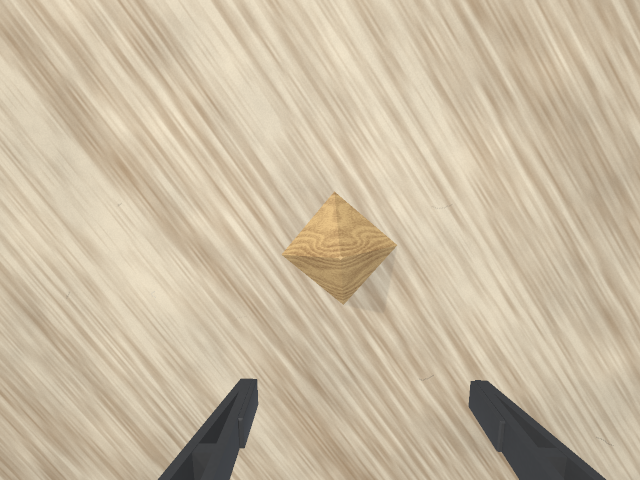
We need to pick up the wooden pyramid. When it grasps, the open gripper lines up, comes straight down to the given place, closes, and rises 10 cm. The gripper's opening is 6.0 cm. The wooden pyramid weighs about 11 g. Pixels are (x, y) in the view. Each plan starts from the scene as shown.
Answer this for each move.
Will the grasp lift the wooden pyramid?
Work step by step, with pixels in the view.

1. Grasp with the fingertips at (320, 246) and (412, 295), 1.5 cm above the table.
Way in: clear.
The fingers overlap it by 0.6 cm from their tips.
They meet a corner or a slope.
That's too steep for friction to hold.
Answer: No

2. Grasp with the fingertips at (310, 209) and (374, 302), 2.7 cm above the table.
Way in: clear.
Between the pads: nothing. They close 0.6 cm short of it.
Answer: No
